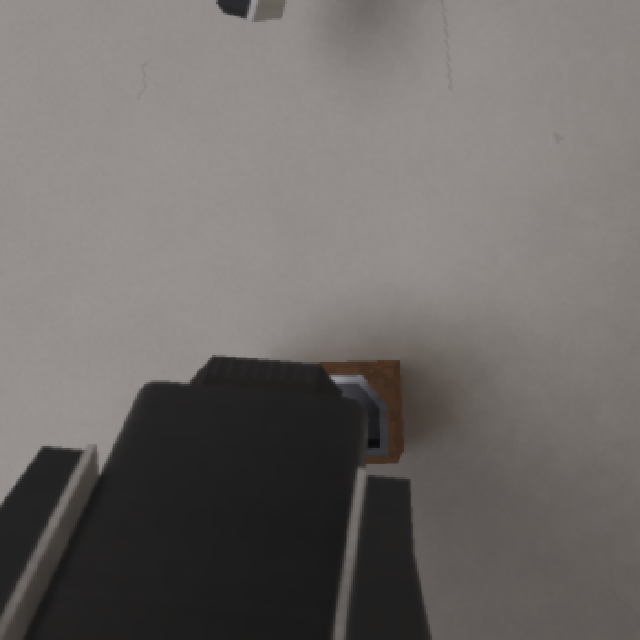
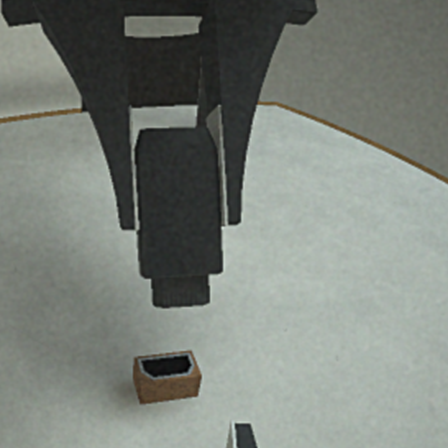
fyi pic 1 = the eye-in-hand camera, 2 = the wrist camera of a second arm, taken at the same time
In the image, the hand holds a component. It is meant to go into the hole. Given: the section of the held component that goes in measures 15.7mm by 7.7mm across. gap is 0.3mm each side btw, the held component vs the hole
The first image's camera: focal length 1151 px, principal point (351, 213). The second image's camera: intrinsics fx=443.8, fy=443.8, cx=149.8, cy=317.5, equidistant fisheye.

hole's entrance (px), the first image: (316, 416)
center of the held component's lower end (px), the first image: (266, 390)
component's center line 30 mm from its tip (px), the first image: (206, 599)
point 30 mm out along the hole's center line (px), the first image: (269, 452)
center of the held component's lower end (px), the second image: (181, 304)
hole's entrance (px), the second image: (167, 366)
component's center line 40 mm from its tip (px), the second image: (174, 159)
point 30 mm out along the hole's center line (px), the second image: (175, 293)
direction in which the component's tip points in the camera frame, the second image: [0.06, 0.98, 0.21]
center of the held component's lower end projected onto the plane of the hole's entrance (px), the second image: (172, 380)
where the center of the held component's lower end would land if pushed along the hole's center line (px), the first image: (315, 366)

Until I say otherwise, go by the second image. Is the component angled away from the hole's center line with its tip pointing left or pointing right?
right

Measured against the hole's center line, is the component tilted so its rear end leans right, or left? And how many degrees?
left, 9°

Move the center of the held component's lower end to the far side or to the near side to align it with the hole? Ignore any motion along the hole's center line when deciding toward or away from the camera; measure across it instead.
far side

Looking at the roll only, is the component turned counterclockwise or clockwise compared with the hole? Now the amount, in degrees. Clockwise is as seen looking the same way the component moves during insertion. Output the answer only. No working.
clockwise, 8°

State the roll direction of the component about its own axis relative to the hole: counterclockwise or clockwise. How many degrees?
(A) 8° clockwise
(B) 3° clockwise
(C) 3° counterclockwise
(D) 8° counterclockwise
A

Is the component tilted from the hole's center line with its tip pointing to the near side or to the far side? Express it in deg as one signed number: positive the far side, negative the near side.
-26

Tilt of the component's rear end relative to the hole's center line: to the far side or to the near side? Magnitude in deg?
far side, 26°

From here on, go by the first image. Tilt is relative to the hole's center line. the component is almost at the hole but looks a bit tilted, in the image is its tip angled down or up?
its tip is angled up.
